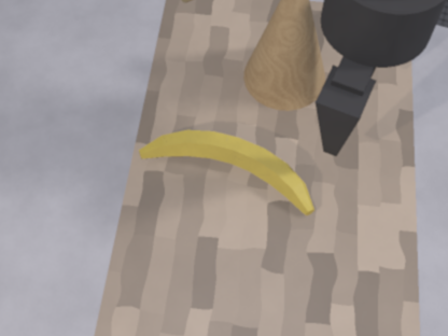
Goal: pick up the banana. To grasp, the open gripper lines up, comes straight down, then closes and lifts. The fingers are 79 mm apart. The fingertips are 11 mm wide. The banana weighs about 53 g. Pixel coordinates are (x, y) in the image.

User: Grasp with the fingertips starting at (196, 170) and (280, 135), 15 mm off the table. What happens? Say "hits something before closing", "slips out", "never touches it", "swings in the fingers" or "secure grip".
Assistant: slips out
